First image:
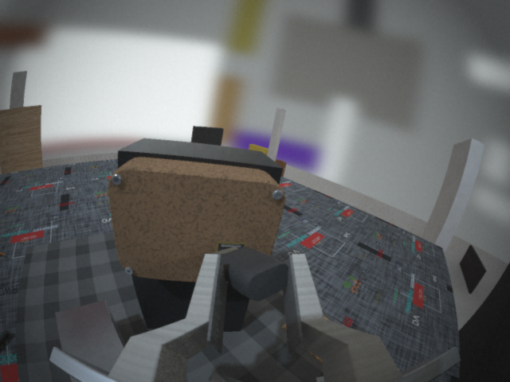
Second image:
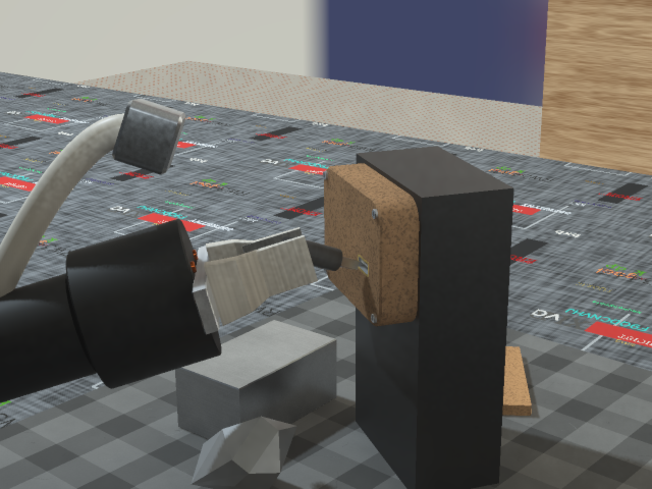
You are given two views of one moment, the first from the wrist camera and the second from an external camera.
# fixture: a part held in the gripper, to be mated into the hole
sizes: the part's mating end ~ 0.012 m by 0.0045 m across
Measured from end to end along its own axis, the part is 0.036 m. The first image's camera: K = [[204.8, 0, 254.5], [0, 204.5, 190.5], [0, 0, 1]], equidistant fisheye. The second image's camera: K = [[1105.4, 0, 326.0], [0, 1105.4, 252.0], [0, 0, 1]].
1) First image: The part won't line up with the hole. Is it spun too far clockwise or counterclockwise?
It's spun 12.2° too far counterclockwise.
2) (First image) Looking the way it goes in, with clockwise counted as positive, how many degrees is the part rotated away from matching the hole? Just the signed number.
-12.2
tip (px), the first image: (223, 254)
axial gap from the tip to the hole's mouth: 0.005 m
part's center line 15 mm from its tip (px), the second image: (326, 257)
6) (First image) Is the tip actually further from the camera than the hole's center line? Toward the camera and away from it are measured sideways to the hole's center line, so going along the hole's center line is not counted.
no
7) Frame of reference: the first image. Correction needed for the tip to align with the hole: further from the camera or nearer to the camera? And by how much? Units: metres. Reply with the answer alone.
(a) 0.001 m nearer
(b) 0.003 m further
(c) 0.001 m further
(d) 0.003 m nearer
c
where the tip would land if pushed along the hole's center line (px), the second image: (360, 263)
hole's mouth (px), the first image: (231, 248)
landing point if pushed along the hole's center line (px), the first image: (222, 248)
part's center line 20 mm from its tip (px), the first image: (245, 267)
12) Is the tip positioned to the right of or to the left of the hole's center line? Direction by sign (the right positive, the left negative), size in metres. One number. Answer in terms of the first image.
-0.004
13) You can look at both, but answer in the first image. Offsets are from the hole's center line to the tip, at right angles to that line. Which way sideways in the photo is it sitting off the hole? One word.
left
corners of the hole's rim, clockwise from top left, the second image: (358, 256), (367, 264), (367, 275), (358, 266)
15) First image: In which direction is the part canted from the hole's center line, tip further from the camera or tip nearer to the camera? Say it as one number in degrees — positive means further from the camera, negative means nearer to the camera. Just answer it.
20.3
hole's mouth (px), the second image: (363, 265)
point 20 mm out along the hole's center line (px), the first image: (237, 278)
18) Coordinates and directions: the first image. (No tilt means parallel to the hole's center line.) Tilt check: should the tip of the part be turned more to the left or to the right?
right
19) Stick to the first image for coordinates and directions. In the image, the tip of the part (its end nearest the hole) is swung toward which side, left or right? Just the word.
left
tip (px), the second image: (350, 264)
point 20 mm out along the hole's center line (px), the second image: (321, 270)
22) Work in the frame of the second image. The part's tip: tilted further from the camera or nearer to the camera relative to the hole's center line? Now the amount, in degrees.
24.3° further
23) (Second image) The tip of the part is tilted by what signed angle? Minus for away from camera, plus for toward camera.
-24.3°
